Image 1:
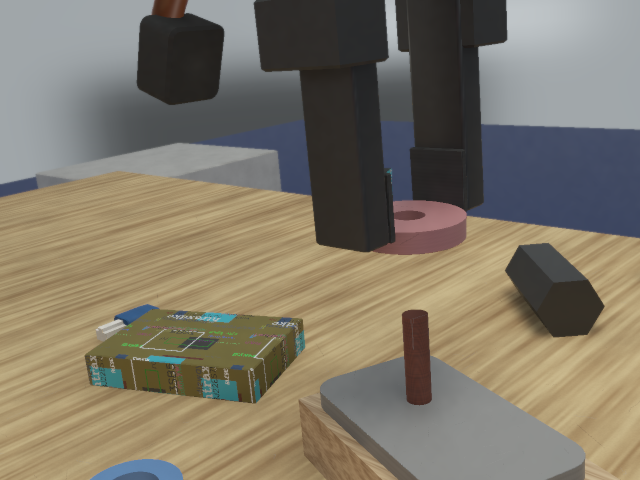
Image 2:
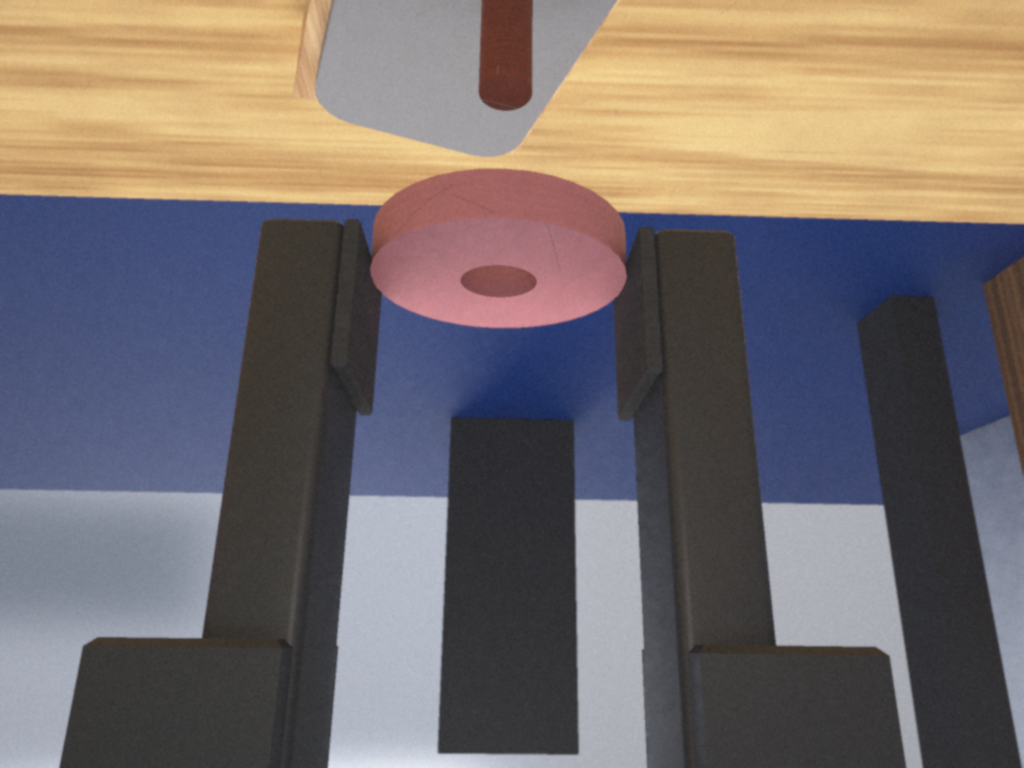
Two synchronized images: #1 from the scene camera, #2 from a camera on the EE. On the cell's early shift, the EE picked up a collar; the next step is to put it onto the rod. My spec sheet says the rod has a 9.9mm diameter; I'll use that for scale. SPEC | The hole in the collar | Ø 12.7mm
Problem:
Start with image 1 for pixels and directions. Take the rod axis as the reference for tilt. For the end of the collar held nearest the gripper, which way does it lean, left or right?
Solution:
right

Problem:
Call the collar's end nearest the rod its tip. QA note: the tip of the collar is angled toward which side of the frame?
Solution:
Left

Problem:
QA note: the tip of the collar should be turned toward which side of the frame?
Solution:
Right

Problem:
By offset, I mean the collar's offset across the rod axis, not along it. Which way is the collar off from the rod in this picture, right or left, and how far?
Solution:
Left, 0.9 mm

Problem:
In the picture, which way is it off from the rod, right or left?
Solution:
left

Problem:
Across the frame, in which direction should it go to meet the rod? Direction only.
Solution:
right
